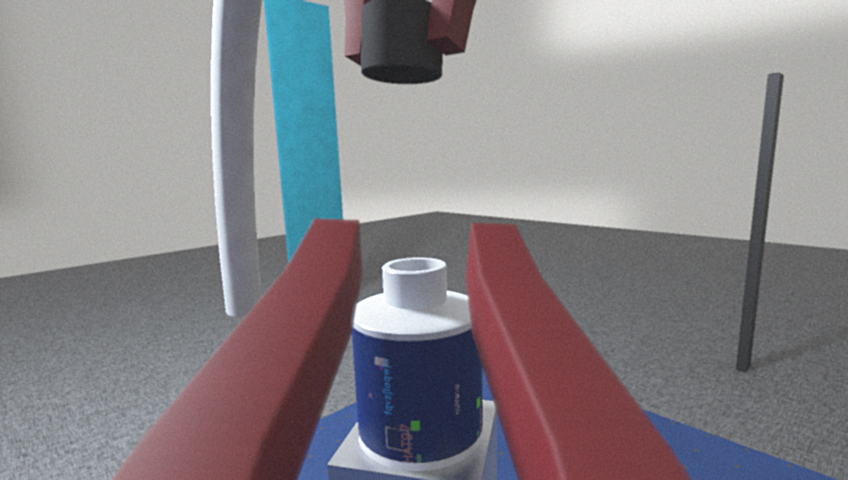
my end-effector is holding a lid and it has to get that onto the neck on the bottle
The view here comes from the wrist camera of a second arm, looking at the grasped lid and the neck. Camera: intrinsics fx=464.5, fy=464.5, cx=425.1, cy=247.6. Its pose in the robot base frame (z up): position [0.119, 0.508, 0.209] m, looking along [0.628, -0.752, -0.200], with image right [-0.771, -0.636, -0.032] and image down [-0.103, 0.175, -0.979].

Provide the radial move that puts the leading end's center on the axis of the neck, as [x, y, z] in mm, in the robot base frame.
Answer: [-4.0, 1.0, 0.0]
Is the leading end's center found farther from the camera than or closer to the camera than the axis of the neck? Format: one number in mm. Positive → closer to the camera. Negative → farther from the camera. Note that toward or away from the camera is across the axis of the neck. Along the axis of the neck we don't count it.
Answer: -3.4
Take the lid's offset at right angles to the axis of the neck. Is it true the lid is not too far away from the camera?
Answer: No
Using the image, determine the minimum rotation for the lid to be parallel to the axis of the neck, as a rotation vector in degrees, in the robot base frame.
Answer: [-6, -1, 0]
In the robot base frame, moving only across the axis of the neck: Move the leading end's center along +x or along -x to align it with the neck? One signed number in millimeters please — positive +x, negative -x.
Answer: -4.0
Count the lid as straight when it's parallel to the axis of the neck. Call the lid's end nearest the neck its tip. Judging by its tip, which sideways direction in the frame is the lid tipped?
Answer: Left
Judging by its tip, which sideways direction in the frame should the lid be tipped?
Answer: Right
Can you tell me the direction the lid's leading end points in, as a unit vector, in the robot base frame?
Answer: [-0.01, 0.10, -0.99]
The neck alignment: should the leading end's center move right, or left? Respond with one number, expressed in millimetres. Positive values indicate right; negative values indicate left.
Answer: 2.4
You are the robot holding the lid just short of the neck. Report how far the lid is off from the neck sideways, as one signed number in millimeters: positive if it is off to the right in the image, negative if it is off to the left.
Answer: -2.4 mm
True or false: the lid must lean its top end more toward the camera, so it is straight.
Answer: True
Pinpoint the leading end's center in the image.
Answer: (401, 75)
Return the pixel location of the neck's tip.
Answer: (414, 264)
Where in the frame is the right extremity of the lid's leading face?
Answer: (442, 76)
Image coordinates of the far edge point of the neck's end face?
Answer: (414, 258)
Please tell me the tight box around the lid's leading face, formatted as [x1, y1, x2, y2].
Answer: [361, 64, 442, 84]
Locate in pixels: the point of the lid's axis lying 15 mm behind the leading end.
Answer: (402, 40)
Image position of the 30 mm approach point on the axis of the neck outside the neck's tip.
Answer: (412, 202)
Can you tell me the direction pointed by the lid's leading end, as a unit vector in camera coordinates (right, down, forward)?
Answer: [-0.02, 0.99, 0.12]
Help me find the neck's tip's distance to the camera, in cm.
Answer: 22.3 cm
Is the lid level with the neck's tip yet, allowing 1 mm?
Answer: no
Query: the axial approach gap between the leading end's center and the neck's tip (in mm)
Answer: 87.0
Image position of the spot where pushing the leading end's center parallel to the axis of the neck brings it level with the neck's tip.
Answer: (409, 263)
